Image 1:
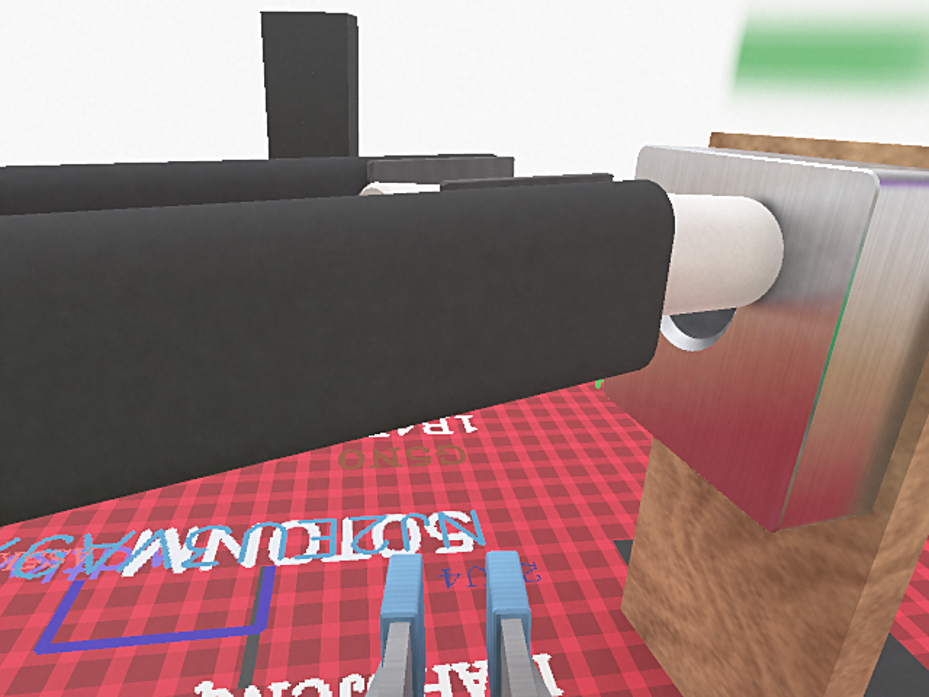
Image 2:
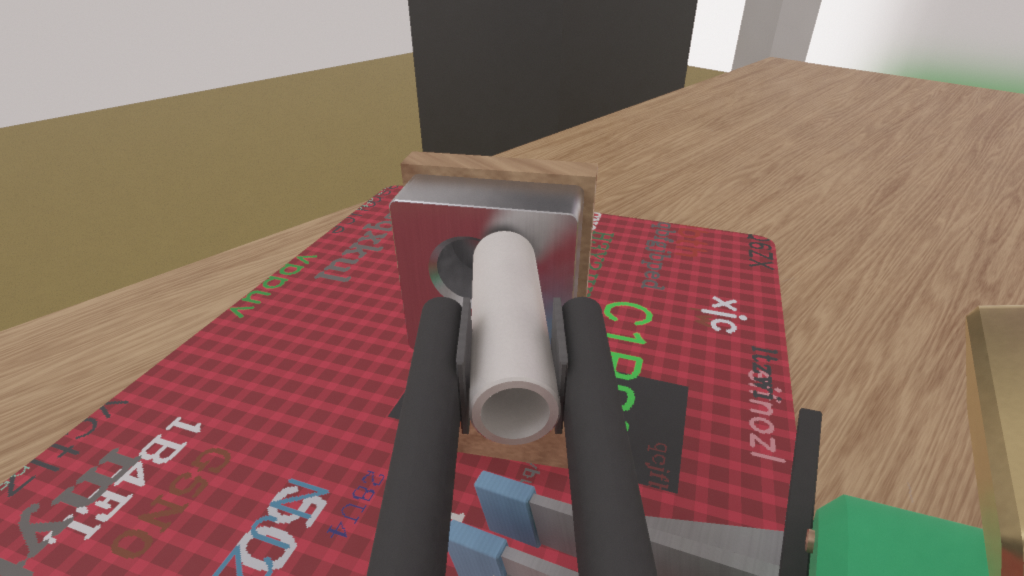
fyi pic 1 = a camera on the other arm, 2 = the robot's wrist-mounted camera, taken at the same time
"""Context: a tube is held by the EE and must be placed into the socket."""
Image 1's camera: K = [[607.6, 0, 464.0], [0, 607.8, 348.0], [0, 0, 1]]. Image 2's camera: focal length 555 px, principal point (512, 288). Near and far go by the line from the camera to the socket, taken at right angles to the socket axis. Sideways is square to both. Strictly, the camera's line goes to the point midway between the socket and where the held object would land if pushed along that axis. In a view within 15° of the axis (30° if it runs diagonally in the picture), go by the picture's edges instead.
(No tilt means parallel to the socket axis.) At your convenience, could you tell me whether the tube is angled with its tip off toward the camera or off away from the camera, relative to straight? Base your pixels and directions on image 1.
Away
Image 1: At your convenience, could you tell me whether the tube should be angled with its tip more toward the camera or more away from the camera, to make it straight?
Toward
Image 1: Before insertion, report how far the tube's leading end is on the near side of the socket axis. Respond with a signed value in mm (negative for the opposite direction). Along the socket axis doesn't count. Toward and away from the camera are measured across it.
13
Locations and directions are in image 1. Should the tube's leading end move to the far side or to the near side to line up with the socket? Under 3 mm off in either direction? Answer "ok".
Far side
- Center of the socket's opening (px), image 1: (689, 281)
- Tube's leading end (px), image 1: (730, 253)
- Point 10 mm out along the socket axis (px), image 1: (641, 282)
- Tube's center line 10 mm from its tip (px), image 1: (688, 254)
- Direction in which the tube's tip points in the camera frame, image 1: [0.85, -0.10, 0.52]
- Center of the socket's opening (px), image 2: (469, 274)
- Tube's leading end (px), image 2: (504, 259)
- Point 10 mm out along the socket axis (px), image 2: (460, 292)
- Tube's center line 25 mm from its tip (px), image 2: (507, 308)
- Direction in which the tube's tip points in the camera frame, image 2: [-0.05, -0.52, 0.85]
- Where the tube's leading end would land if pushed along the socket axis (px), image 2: (505, 255)
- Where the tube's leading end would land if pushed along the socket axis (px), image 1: (741, 252)
